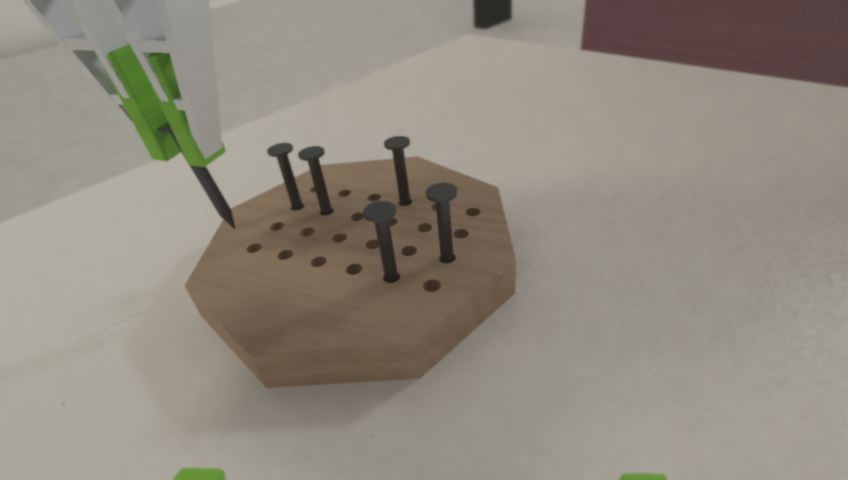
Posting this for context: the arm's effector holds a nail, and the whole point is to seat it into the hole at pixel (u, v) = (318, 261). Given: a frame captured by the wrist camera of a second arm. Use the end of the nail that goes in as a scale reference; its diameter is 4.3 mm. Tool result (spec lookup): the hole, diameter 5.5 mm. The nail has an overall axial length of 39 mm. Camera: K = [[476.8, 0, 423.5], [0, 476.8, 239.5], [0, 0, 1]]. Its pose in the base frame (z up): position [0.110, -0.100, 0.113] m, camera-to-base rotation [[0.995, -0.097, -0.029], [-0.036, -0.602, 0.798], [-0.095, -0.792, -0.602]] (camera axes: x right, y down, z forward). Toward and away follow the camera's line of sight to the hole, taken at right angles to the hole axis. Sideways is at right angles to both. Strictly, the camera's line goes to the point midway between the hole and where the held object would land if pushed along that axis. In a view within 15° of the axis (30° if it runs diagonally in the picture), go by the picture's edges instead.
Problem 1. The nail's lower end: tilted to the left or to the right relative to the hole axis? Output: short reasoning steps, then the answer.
Lower end at [234, 228]
20 mm back along its center line: [204, 177]
If it were straight, that would be at [213, 177]
The difference has a component of 9.1 px to the left
At about 3.36 px/mm, that's 9.1 / 3.36 = 2.7 mm
Its rear end leans asin(2.7 / 20) = 8° that way, so its lower end points to the right
Final answer: Right

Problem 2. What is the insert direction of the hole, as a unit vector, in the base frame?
[0.00, 0.00, -1.00]

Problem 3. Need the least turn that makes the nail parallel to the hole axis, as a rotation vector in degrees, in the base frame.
[4, 10, 0]

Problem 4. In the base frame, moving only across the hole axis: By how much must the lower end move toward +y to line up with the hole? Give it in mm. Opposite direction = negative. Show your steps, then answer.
Move to the right ≈ 22.0 mm, along [0.92, 0.39, 0.00]
Move away from the viewer ≈ -20.9 mm, along [-0.39, 0.92, 0.00]
y: 22.0 × 0.39 + -20.9 × 0.92 = -10.6 mm
Final answer: -10.6

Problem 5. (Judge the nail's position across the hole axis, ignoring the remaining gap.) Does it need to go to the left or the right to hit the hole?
right

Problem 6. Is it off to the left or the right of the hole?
left

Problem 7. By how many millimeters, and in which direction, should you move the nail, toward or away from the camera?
20.9 mm toward the camera

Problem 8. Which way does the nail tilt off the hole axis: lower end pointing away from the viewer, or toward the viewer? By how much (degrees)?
7 degrees toward

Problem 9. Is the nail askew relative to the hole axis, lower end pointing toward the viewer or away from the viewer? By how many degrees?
7 degrees toward

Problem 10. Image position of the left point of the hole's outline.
[310, 264]

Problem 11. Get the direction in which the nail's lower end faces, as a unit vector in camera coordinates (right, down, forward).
[0.27, 0.80, 0.53]

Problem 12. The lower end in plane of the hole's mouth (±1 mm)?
No

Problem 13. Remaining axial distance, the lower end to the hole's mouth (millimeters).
9.6 mm

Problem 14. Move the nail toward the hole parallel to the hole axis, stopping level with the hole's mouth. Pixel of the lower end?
[243, 250]
